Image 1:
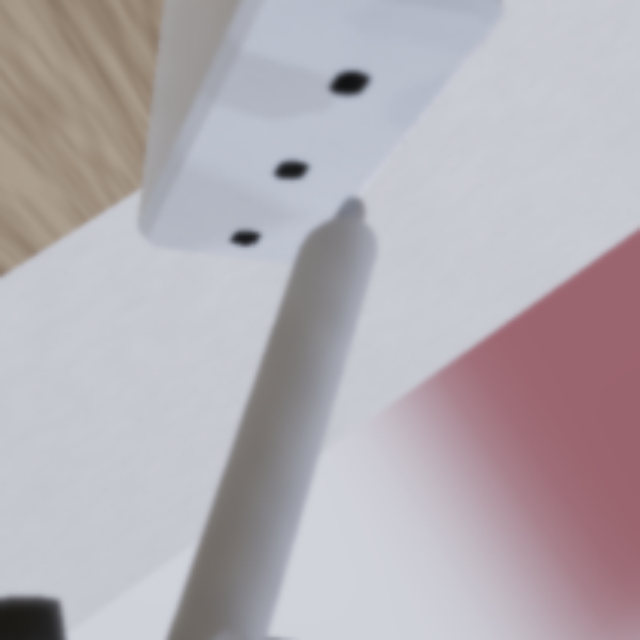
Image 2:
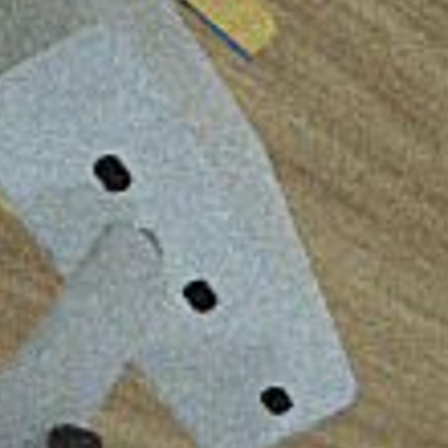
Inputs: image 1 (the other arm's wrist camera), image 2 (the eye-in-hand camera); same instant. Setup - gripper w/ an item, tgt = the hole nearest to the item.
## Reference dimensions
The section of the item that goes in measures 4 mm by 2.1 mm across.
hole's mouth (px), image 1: (349,83)
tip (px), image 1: (351,208)
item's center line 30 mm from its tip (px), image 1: (235,577)
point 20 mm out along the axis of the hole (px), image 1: (343,339)
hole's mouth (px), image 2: (112,174)
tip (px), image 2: (150,241)
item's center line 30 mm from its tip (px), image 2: (28,420)
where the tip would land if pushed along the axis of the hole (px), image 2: (138,188)
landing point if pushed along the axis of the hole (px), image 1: (353,101)
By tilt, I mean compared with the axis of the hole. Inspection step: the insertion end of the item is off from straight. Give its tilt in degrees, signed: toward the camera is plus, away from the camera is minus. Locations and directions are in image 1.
-22.6°
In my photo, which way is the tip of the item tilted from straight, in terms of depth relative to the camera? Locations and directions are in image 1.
Away from the camera
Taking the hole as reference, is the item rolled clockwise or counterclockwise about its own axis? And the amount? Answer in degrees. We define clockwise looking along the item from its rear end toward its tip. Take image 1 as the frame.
clockwise, 4.6°
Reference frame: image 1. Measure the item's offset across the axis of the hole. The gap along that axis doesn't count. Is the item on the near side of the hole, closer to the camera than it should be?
No
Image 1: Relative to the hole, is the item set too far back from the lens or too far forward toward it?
Too far back from the lens, 3.2 mm.
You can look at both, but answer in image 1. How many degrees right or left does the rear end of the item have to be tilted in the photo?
12.1° right.
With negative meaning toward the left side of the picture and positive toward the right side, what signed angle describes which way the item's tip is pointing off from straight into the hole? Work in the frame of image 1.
+12.1°
